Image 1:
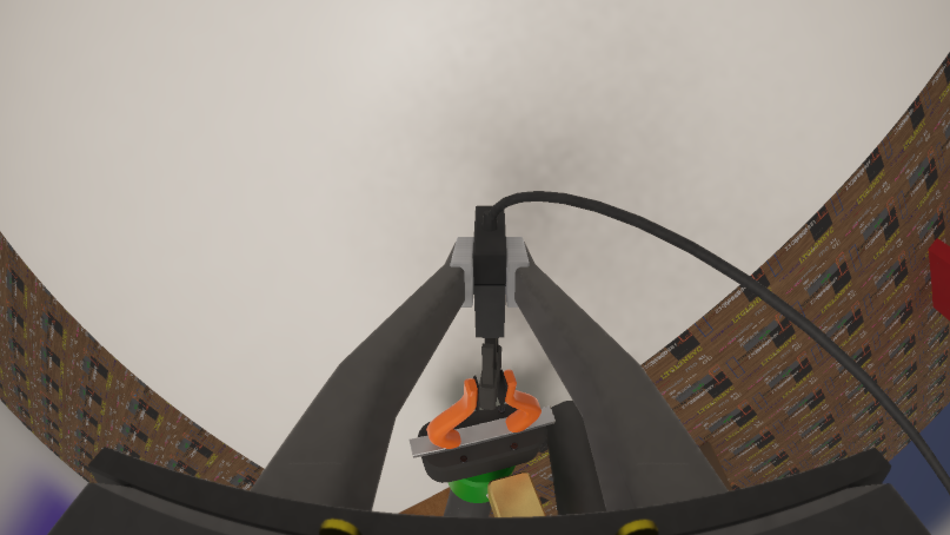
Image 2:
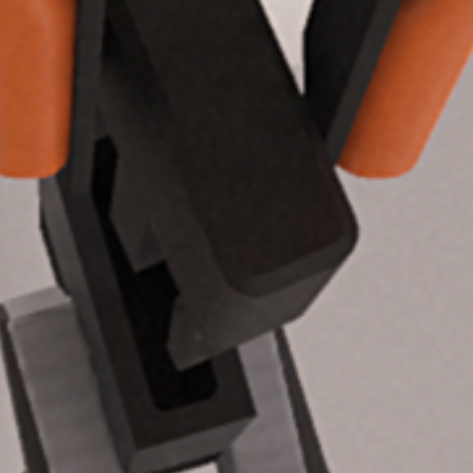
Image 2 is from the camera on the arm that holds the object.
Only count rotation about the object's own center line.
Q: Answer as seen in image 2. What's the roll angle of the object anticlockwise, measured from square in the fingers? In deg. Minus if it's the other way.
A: 24
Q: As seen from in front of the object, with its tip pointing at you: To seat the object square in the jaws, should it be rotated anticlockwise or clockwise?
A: Anticlockwise
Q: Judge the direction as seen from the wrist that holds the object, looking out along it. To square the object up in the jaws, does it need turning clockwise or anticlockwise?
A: Clockwise
